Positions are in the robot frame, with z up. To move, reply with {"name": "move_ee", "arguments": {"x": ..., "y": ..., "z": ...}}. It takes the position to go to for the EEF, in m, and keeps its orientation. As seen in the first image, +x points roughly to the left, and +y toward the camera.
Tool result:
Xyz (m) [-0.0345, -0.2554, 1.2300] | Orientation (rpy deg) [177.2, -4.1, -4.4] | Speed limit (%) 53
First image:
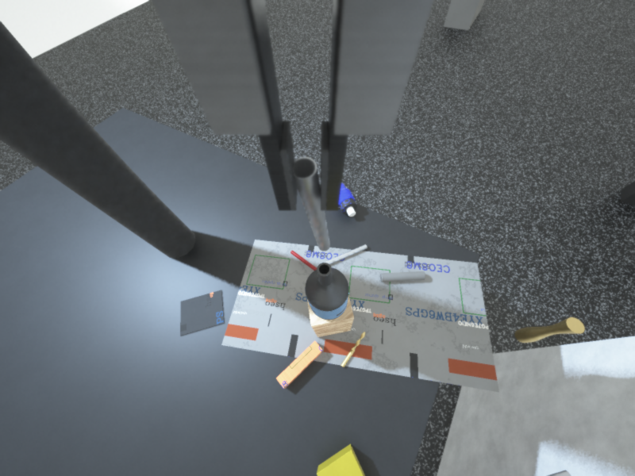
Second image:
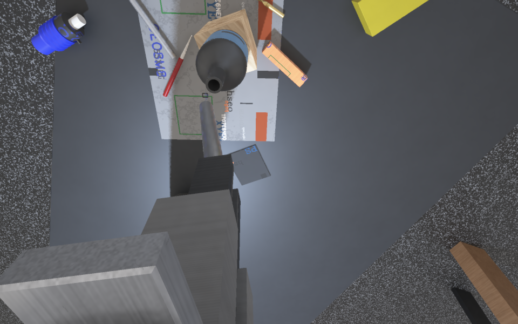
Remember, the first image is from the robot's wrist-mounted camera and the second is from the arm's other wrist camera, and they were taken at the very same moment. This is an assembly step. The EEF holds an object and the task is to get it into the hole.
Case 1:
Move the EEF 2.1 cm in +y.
{"name": "move_ee", "arguments": {"x": -0.0345, "y": -0.2344, "z": 1.2300}}
